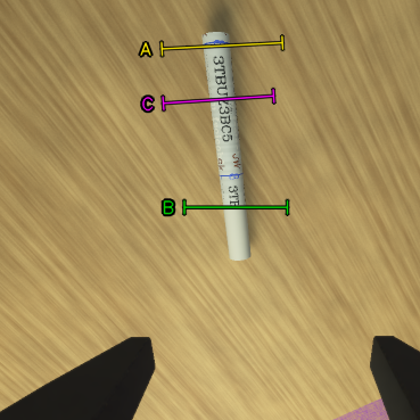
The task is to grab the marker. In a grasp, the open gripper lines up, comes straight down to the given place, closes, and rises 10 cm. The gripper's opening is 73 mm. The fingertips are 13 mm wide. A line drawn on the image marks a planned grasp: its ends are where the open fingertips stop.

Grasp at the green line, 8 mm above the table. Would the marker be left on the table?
No
